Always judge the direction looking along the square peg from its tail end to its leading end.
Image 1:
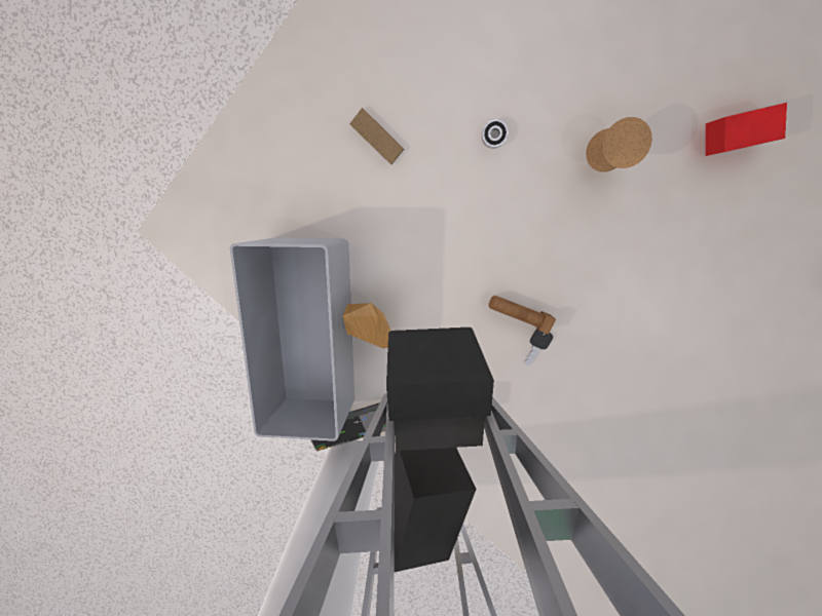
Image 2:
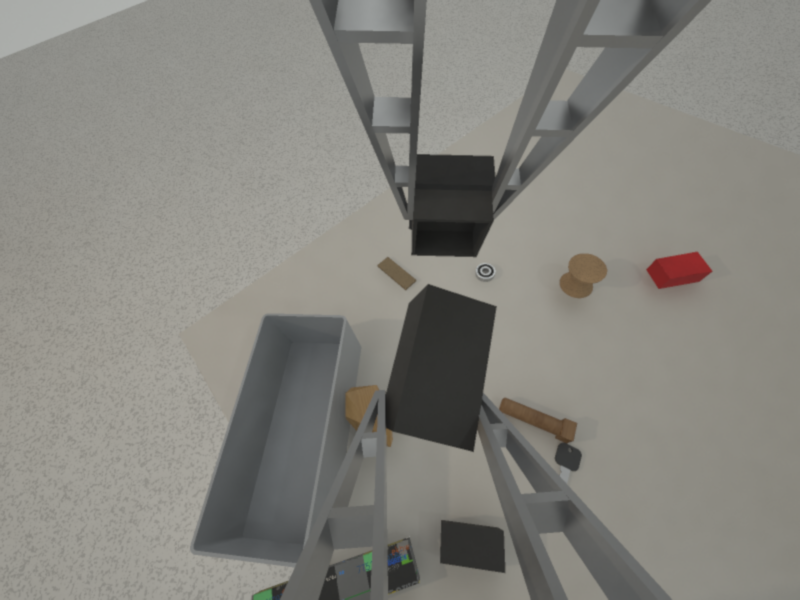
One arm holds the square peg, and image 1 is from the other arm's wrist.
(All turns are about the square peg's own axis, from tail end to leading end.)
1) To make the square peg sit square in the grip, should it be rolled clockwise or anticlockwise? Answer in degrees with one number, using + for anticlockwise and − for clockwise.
14

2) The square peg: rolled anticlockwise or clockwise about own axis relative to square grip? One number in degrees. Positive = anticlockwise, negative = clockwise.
-14
